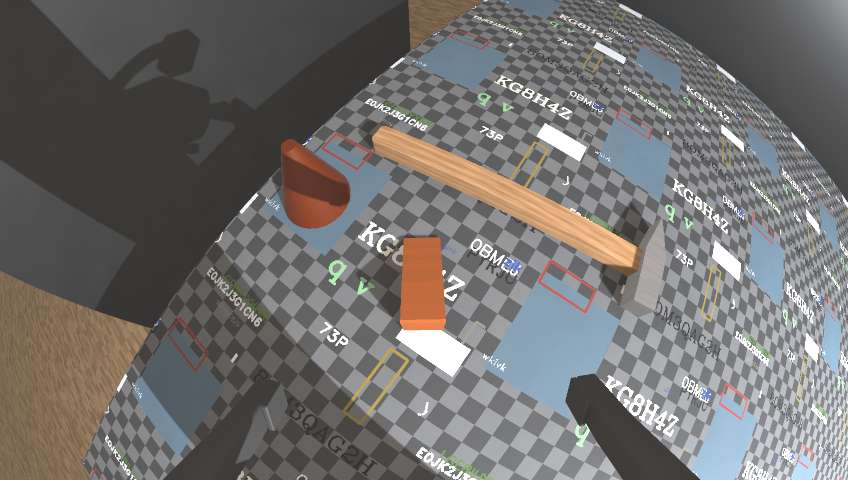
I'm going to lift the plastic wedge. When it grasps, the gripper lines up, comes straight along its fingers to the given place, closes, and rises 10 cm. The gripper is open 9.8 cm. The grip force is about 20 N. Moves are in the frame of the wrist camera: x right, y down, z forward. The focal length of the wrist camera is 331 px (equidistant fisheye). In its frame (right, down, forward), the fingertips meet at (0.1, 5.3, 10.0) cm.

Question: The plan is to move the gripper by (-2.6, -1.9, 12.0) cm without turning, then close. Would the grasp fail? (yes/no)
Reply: no
